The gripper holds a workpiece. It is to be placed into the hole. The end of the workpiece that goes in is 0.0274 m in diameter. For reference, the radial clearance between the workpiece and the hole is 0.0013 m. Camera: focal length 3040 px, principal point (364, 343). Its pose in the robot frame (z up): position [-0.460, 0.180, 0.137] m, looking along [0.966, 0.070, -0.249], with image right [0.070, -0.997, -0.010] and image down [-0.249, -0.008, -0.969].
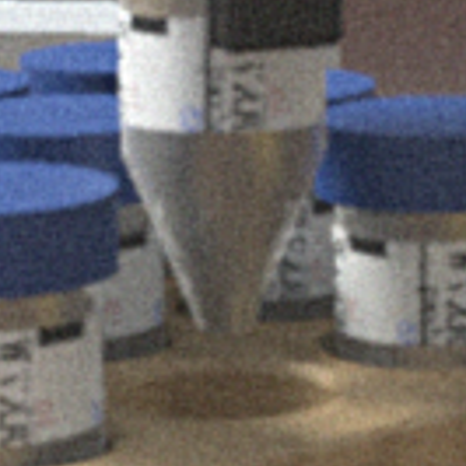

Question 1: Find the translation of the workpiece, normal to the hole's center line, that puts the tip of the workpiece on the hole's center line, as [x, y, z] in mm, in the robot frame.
[0.0, -0.1, 0.0]
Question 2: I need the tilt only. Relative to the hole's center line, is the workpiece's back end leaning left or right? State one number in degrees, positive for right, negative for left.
1
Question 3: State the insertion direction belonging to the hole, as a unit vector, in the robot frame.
[0.00, 0.00, -1.00]
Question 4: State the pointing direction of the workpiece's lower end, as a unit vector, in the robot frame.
[-0.02, 0.01, -1.00]
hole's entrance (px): (227, 387)
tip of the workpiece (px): (225, 327)
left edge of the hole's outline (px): (118, 389)
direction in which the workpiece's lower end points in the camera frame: [0.00, 0.97, 0.23]
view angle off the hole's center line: 75°
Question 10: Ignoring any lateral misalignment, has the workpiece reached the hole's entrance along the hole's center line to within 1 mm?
no
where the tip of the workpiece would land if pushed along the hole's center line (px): (226, 387)
